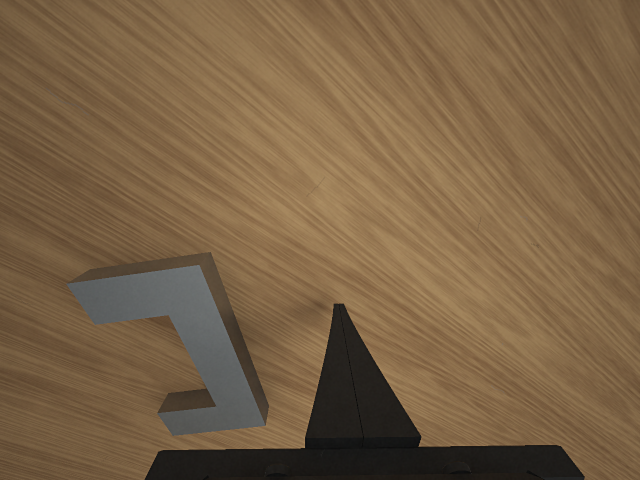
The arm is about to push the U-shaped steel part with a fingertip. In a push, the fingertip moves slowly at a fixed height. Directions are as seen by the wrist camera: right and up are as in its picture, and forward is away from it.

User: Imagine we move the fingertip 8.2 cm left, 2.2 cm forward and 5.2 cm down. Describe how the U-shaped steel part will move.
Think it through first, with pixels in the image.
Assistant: The push goes from (338, 310) to (180, 395).
In the image, it goes mostly left.
The center of mass is at (200, 356).
The push's line passes below the center of mass.
Pushing left, below the center of mass, turns it clockwise.
Answer: It slides, and turns clockwise by about 35° (seen from above).

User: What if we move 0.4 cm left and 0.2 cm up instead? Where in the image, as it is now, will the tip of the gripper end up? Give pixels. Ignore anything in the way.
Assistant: (329, 306)

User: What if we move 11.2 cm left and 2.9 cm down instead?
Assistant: (85, 376)
